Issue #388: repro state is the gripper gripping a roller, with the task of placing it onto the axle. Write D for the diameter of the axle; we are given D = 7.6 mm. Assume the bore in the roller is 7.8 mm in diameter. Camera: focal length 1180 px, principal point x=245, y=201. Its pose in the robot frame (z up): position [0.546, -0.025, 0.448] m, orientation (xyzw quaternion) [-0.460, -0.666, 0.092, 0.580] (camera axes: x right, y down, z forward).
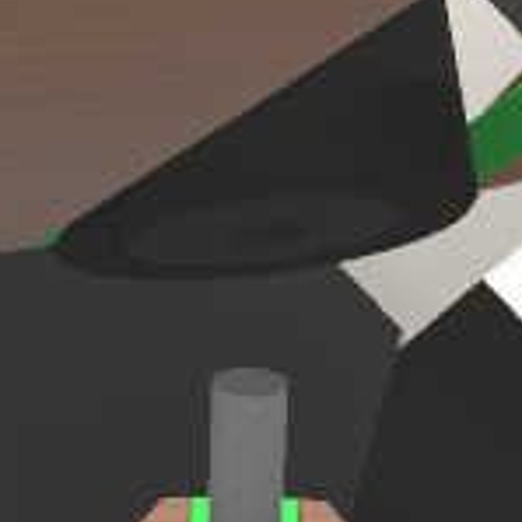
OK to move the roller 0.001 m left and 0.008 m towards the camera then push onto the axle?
No. That move goes the wrong way. Tilt the roller's rear end 9° right and 28° towards the camera, pivoting on its leading end. Move the roller 0.001 m left and 0.008 m away from the camera. Then push it straight on.

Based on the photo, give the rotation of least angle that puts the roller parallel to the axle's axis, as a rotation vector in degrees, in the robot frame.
[-5, 23, 17]

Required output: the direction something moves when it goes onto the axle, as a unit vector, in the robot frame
[0.29, 0.61, -0.73]

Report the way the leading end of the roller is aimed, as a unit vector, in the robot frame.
[0.71, 0.52, -0.47]

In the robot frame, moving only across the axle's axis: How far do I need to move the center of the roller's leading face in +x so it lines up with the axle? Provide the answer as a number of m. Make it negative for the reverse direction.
-0.007

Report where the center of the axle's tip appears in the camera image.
x=250, y=381

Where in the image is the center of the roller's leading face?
x=263, y=235

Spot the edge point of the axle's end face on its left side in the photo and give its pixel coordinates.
x=212, y=380

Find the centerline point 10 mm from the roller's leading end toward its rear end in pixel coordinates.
x=250, y=129

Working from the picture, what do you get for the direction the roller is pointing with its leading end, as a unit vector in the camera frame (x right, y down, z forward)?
[0.12, 0.96, -0.25]

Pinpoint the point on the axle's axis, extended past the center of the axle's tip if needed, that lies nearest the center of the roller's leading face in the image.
x=256, y=214

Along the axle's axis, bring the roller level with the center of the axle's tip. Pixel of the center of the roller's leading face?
x=256, y=413

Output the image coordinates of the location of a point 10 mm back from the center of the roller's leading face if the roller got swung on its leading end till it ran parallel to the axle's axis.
x=268, y=125
